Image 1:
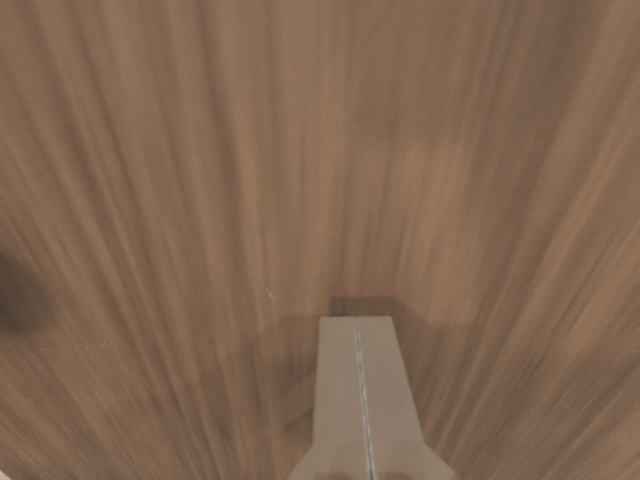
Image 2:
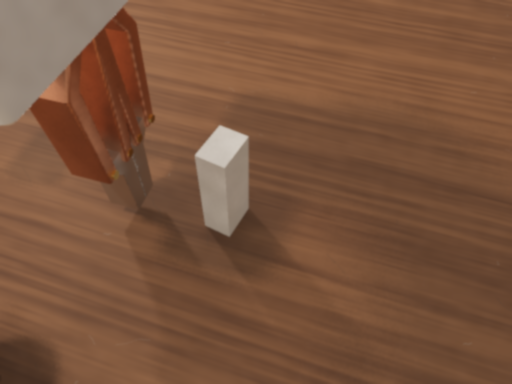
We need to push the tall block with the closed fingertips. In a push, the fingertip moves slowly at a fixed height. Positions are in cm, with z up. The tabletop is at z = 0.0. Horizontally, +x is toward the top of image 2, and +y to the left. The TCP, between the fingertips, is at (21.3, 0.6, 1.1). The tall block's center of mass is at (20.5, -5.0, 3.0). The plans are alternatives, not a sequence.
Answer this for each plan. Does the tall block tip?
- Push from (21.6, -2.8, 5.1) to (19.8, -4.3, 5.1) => Yes
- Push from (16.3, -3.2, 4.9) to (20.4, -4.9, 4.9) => Yes
